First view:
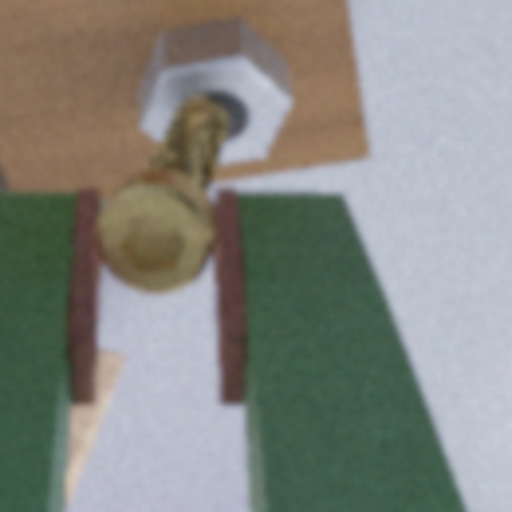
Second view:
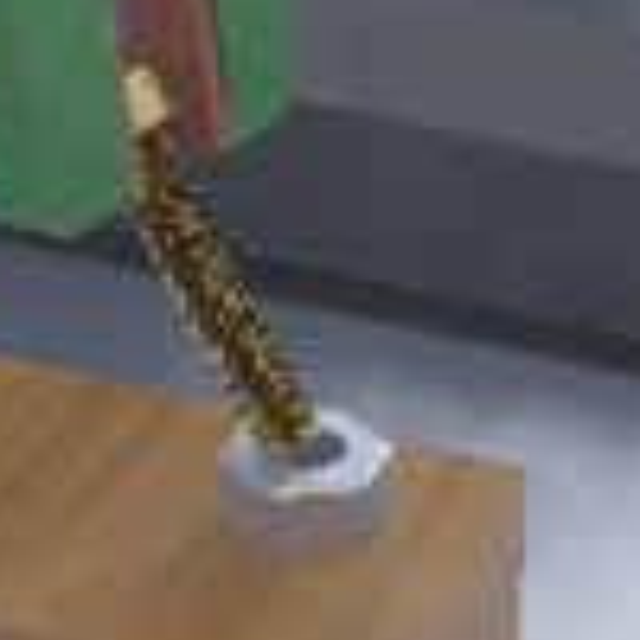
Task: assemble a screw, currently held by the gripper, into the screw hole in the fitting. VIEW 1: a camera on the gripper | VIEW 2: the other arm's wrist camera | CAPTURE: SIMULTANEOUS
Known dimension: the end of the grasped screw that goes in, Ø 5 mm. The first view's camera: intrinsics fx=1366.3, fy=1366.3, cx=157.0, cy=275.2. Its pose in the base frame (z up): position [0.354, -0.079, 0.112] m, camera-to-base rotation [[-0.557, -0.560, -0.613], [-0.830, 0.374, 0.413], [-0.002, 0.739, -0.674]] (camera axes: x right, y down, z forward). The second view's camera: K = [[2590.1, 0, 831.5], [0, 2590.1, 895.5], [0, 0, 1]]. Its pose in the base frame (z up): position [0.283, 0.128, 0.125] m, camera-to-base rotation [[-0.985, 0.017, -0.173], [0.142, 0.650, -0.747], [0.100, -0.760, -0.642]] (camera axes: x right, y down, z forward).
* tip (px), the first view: [201, 123]
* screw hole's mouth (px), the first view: [215, 117]
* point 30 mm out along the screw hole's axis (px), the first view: [226, 401]
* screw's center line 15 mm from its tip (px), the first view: [178, 178]
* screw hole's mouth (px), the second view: [305, 447]
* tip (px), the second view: [291, 439]
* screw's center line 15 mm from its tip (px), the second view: [190, 255]
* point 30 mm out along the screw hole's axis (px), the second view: [291, 51]
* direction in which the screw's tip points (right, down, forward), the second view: [0.35, 0.75, 0.56]
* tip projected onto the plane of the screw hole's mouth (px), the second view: [291, 453]
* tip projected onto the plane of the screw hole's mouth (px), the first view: [200, 114]

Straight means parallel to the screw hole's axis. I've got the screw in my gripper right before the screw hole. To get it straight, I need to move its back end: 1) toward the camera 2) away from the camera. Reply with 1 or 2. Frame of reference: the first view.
2

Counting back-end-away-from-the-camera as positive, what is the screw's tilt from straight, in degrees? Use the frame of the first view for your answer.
-26 degrees

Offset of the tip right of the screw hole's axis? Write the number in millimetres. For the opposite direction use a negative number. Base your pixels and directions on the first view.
-1

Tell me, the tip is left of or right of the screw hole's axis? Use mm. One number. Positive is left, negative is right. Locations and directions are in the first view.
+1

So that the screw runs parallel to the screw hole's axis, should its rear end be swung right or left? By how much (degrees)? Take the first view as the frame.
7° right

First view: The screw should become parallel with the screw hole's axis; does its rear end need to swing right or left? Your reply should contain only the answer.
right
